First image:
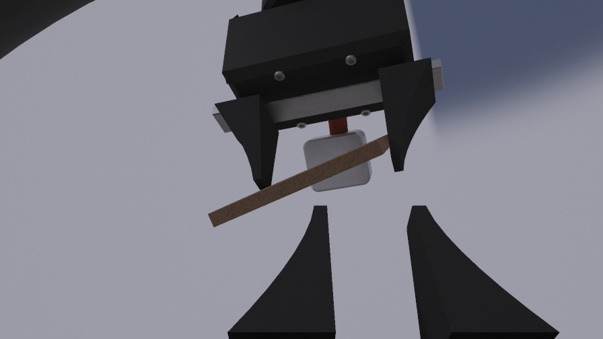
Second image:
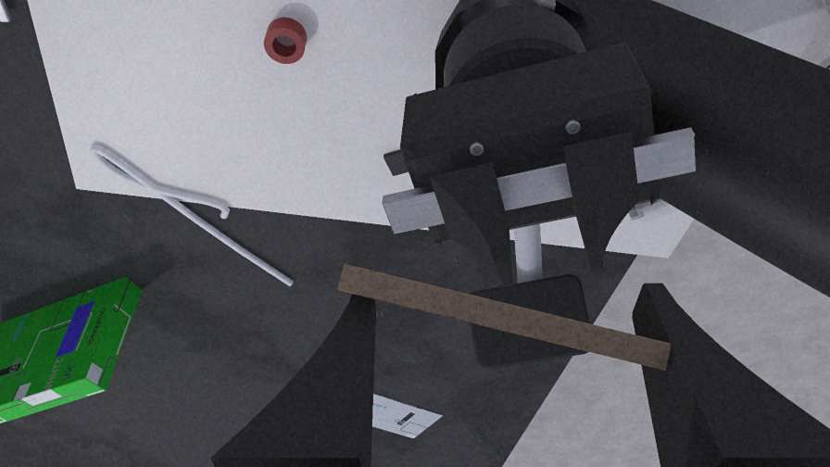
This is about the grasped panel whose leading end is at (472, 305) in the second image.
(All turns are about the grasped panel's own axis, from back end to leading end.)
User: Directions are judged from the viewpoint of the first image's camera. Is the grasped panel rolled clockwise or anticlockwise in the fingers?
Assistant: Anticlockwise
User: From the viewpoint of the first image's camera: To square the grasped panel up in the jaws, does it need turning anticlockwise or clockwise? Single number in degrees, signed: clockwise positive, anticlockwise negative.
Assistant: +14
